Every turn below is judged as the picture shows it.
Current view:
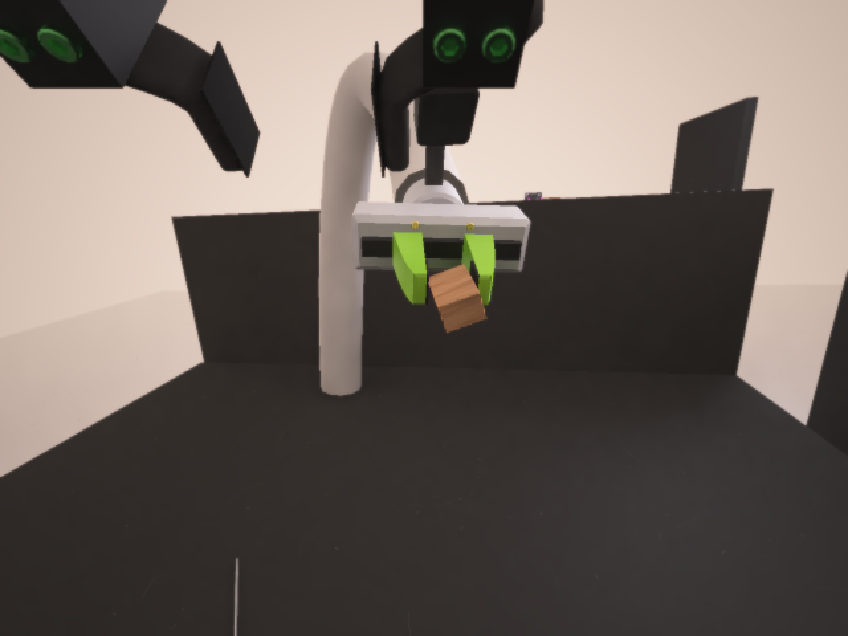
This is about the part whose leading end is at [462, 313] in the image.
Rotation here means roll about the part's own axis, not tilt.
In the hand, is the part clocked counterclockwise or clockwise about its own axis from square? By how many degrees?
counterclockwise, 20°
